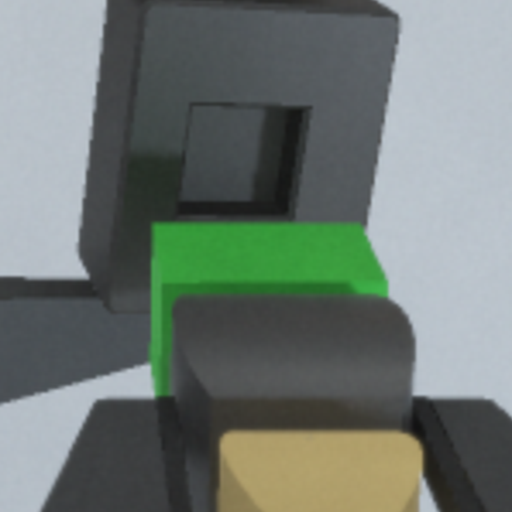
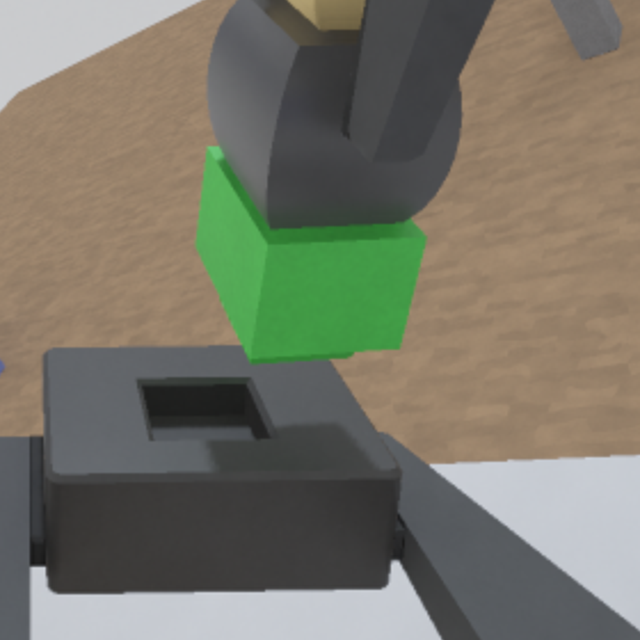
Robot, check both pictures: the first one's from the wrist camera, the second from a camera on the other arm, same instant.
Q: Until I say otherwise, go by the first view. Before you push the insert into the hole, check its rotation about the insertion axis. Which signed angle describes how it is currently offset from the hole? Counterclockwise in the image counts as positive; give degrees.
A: +6°

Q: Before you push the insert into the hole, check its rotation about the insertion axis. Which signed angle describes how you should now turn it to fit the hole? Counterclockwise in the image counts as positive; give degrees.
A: -6°

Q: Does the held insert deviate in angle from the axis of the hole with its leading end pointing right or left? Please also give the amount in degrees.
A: 12° right

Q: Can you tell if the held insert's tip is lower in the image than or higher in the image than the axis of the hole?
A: Lower

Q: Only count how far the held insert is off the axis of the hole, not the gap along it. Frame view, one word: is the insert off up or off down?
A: down

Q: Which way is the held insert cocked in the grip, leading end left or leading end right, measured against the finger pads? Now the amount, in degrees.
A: 0°
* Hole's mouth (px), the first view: (242, 164)
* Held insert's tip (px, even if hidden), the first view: (247, 271)
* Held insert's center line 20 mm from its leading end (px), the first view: (272, 357)
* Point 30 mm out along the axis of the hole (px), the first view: (335, 269)
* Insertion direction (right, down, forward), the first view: [-0.22, -0.26, 0.94]
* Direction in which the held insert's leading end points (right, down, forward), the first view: [-0.02, -0.26, 0.97]
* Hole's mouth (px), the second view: (203, 406)
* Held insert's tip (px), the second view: (283, 330)
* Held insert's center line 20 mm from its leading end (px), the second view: (307, 187)
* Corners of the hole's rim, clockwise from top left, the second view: (141, 380), (246, 379), (272, 435), (154, 437)
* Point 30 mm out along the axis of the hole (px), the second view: (214, 183)
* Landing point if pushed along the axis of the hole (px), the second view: (276, 413)
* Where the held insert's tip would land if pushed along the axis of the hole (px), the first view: (217, 231)
